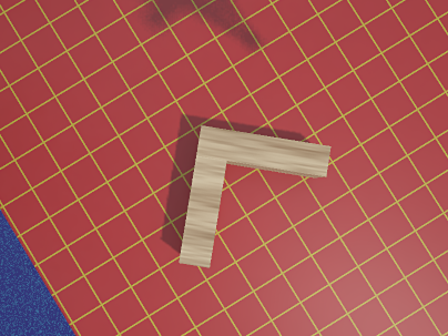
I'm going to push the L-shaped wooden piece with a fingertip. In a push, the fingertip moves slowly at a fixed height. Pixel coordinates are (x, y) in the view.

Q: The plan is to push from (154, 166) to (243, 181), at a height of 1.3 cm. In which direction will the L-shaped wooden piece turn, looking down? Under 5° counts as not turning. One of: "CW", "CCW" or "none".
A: none
